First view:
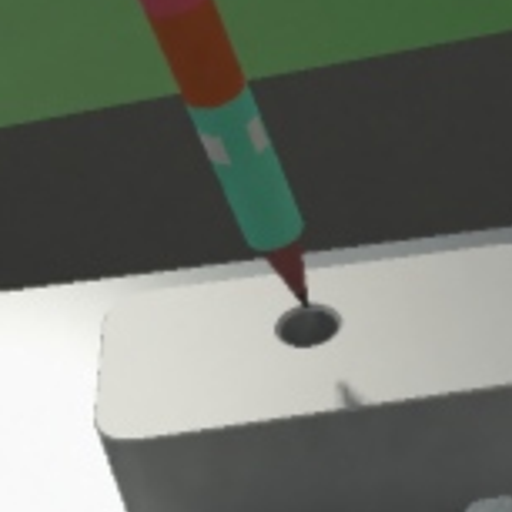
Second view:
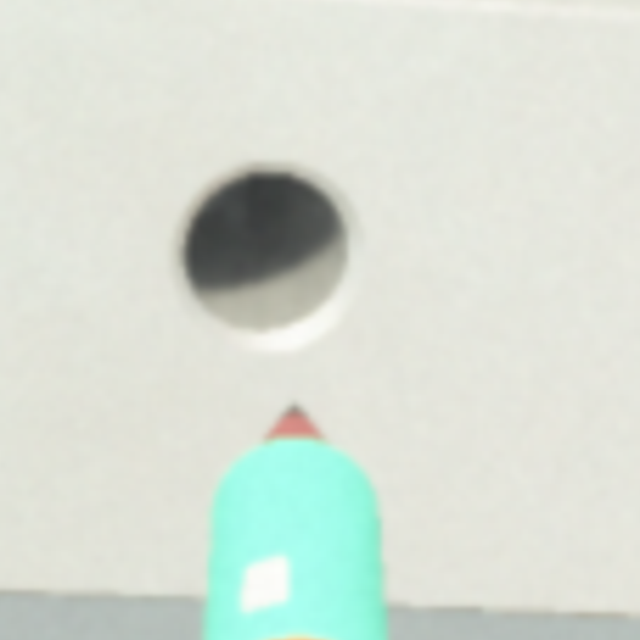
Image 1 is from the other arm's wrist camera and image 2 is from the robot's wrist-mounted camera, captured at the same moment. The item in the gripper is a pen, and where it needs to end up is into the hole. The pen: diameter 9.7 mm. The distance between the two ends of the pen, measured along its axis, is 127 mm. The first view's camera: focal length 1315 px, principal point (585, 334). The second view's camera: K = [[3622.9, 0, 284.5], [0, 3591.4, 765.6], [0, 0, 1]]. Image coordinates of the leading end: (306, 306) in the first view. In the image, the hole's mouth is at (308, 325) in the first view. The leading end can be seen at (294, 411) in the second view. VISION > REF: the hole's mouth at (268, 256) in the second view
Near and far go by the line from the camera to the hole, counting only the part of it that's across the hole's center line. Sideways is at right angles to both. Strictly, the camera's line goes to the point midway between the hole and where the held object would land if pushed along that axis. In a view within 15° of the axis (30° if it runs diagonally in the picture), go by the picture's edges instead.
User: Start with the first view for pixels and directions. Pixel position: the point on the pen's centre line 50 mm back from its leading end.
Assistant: (207, 73)
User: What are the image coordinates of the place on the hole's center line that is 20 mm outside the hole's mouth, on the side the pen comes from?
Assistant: (292, 239)
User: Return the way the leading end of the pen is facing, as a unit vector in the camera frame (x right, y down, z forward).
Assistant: [0.15, 0.69, 0.71]
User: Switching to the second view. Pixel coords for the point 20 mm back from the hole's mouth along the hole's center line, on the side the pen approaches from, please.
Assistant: (321, 348)
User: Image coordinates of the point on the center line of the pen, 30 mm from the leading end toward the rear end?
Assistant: (296, 597)
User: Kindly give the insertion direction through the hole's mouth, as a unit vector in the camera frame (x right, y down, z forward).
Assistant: [-0.16, -0.40, 0.90]
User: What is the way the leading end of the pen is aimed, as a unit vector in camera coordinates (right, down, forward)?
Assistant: [0.00, -0.43, 0.90]
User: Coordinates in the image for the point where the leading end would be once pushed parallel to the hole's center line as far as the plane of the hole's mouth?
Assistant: (269, 362)
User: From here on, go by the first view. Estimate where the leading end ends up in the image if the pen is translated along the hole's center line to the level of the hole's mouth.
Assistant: (314, 349)
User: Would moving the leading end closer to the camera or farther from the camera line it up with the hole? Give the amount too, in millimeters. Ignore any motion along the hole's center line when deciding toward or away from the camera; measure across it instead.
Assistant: Farther, 7 mm
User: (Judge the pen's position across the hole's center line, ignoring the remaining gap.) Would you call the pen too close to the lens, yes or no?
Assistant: Yes
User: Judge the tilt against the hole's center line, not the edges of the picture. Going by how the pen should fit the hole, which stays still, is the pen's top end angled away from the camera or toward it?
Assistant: The top end is angled 2 degrees toward the camera.
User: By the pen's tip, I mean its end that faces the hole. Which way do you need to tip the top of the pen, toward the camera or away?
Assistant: away
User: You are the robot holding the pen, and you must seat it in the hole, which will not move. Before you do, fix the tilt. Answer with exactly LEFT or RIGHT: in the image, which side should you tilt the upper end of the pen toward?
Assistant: RIGHT
